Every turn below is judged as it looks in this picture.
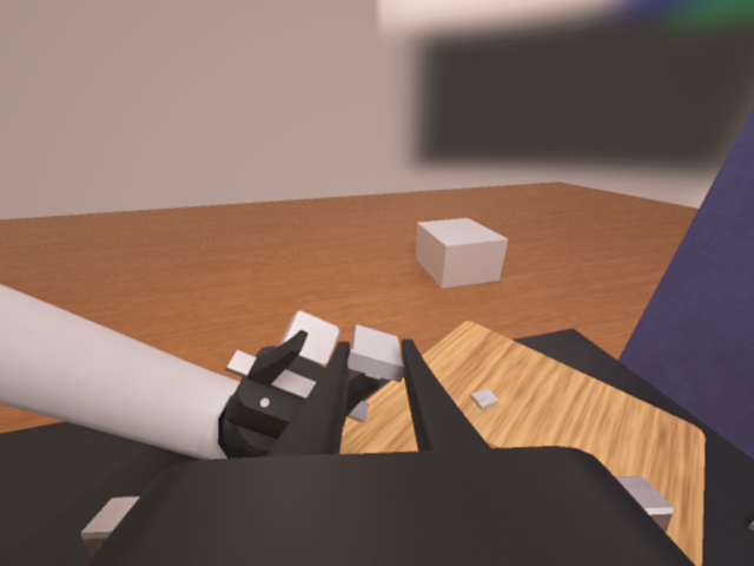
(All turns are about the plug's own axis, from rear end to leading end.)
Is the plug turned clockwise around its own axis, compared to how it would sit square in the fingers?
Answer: yes
